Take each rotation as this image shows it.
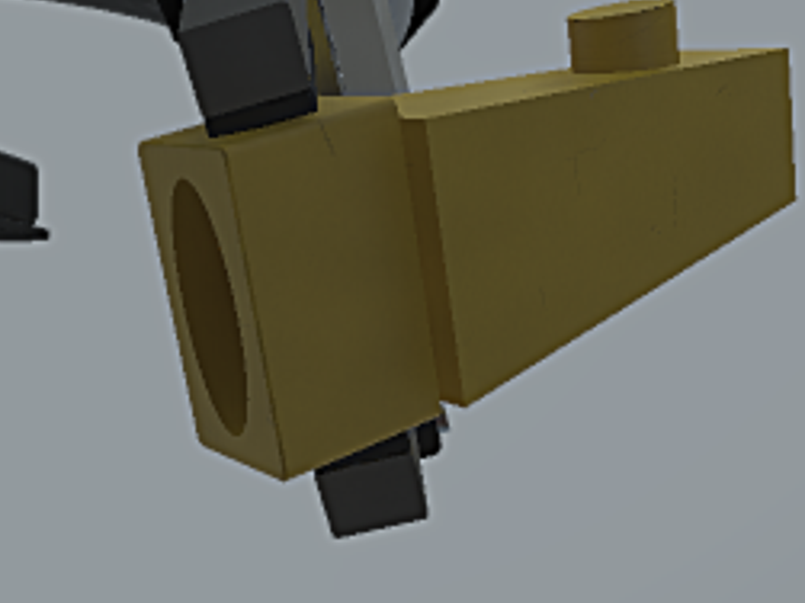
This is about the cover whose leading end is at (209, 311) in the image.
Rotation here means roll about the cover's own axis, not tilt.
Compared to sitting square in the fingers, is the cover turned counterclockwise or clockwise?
Counterclockwise
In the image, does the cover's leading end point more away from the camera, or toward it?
Toward
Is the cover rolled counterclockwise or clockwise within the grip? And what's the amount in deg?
2° counterclockwise
